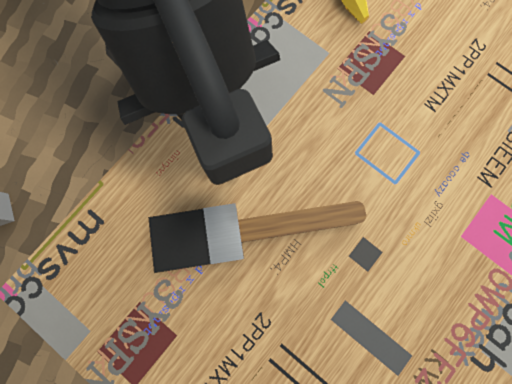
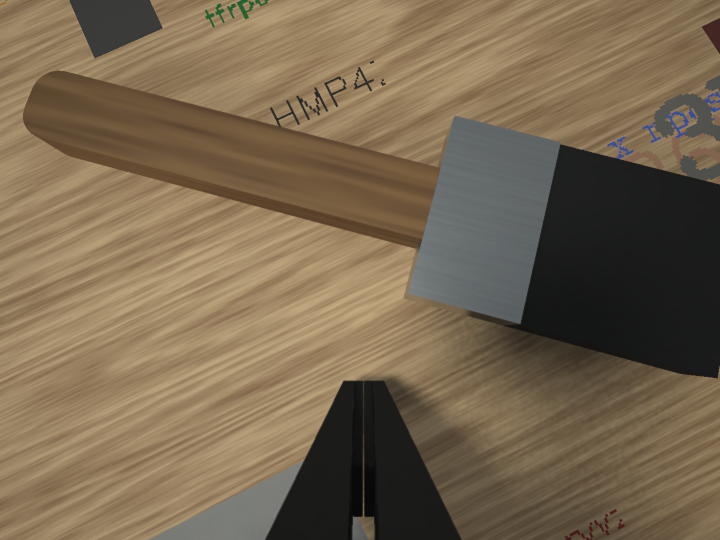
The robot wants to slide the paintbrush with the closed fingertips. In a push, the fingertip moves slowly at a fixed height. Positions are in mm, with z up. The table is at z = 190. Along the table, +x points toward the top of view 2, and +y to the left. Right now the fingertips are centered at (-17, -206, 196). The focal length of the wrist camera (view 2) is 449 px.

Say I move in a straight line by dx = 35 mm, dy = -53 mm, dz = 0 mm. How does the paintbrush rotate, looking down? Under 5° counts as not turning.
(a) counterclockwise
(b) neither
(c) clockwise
a

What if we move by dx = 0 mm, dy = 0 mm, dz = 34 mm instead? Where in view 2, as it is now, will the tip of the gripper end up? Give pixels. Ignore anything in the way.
(363, 434)

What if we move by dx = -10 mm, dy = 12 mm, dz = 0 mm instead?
(310, 445)
